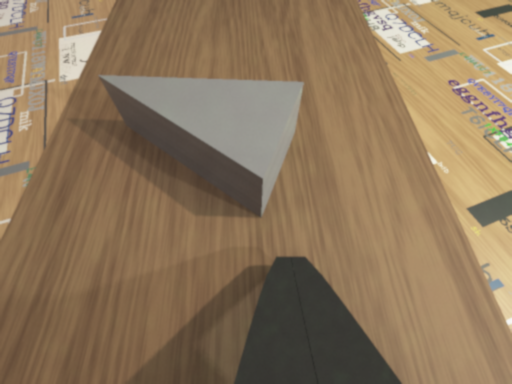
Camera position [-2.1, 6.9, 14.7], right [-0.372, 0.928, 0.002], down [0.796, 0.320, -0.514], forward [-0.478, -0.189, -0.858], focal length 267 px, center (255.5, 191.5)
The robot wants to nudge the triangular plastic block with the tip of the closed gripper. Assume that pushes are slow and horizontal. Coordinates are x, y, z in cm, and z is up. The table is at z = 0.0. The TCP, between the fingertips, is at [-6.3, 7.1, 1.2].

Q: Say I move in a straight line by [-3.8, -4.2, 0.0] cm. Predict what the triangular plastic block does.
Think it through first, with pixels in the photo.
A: The push goes from [289, 262] to [243, 179].
In the photo, it goes mostly up.
The center of mass is at [221, 133]. Projected to the push's height, it's at [223, 143].
The push's line passes through the center of mass.
Pushing up, through the center of mass, slides it with almost no turn.
Answer: It slides along with almost no turn.
